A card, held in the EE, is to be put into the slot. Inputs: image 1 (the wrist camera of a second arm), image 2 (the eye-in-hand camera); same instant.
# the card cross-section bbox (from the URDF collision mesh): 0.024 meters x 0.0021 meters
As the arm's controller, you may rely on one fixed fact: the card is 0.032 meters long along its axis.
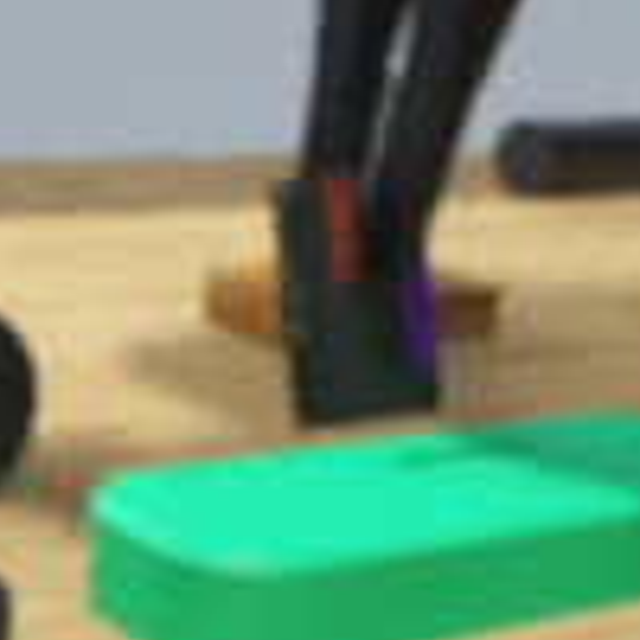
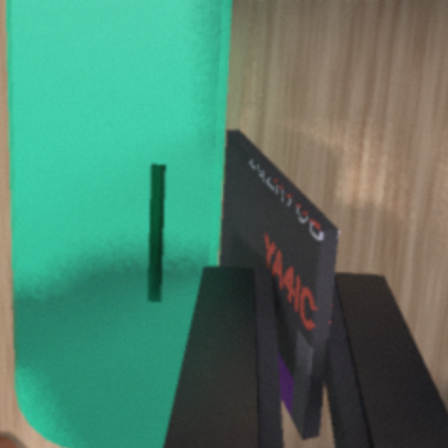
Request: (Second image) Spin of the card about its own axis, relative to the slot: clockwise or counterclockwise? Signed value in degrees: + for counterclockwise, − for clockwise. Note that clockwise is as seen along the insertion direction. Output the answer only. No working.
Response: 0.0
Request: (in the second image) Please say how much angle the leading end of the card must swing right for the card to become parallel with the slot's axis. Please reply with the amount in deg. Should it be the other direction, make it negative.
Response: 17.9
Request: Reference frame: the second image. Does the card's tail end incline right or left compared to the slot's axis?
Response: Right
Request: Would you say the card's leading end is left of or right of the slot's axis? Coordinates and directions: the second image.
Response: Right
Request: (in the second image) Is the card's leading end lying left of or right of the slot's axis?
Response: Right
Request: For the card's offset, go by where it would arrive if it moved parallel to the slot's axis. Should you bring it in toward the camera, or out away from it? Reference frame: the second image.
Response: Out away from it
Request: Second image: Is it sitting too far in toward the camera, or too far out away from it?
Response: Too far in toward the camera
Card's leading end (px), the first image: (370, 422)
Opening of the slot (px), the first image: (465, 453)
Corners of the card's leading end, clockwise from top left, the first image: (294, 432), (433, 413), (443, 413), (304, 432)
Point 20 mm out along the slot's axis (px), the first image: (485, 304)
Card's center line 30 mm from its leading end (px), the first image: (347, 192)
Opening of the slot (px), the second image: (156, 234)
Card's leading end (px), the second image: (228, 202)
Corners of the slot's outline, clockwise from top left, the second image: (150, 163), (166, 164), (161, 302), (146, 301)
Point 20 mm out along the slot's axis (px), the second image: (133, 316)
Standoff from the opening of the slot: 1.6 mm
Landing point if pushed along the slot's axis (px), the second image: (228, 197)
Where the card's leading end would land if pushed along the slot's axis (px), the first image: (369, 434)
